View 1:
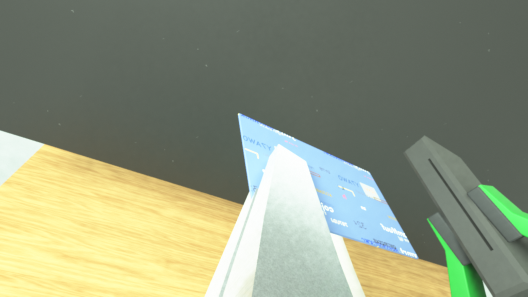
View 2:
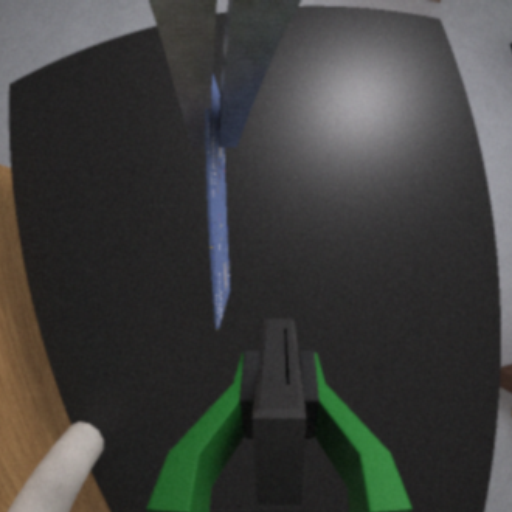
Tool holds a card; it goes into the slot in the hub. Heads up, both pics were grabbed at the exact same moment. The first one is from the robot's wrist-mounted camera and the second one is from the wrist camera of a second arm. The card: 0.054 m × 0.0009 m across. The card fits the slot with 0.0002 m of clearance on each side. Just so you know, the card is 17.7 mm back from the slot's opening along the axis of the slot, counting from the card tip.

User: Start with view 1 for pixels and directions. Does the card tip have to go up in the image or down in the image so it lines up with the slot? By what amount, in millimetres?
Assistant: Up, 18.6 mm
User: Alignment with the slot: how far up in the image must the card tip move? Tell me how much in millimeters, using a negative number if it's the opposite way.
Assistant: +18.6
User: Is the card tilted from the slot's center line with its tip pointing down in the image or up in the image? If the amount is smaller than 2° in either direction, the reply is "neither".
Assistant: neither
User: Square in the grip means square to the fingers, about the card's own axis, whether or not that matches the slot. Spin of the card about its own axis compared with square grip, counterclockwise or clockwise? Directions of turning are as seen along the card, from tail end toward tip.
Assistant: Clockwise
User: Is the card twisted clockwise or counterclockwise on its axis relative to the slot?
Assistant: Counterclockwise
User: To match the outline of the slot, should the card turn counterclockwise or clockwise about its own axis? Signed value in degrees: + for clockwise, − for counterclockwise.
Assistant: +4
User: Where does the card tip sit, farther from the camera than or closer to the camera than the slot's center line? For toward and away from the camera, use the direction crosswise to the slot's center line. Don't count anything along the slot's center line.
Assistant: Farther
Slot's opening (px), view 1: [456, 198]
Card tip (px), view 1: [390, 210]
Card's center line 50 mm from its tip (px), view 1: [315, 181]
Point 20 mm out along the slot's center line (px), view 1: [432, 186]
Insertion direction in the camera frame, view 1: [0.82, 0.35, 0.45]
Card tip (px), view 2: [224, 306]
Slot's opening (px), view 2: [286, 351]
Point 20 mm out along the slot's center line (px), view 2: [286, 302]
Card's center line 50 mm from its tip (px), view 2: [217, 177]
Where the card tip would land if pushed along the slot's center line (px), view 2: [226, 347]
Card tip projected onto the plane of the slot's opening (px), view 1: [411, 219]
